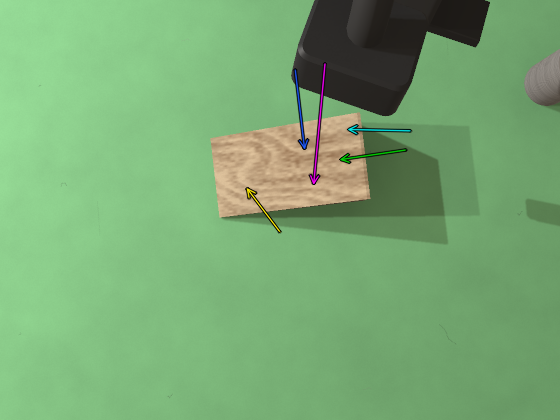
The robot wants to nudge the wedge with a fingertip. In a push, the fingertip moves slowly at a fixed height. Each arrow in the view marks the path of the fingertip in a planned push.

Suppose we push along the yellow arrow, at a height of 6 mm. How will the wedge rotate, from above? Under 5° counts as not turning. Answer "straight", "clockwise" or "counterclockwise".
clockwise
